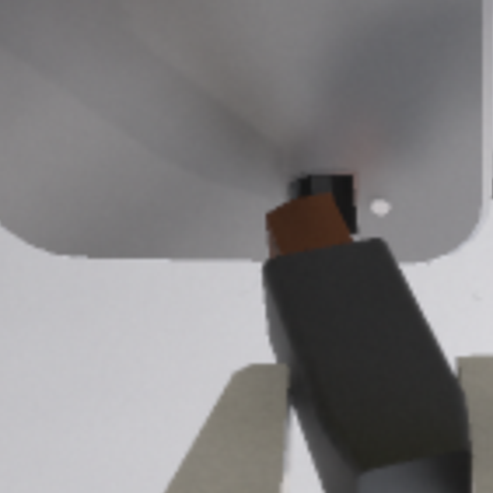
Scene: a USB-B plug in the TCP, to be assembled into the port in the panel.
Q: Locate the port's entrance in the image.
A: (322, 204)
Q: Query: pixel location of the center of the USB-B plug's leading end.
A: (299, 228)
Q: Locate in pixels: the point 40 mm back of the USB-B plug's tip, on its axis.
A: (406, 475)
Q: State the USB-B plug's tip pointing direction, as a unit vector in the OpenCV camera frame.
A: [-0.29, -0.63, 0.72]
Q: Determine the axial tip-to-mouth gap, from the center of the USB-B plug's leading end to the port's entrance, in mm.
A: 4.0 mm
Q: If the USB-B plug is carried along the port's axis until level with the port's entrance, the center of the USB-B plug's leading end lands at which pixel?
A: (304, 205)
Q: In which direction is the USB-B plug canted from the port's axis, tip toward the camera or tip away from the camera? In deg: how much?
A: Away, 10 degrees
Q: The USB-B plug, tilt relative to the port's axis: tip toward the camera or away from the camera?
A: Away
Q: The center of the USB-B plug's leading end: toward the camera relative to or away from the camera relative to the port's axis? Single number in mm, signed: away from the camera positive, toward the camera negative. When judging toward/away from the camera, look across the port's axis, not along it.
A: +0.7
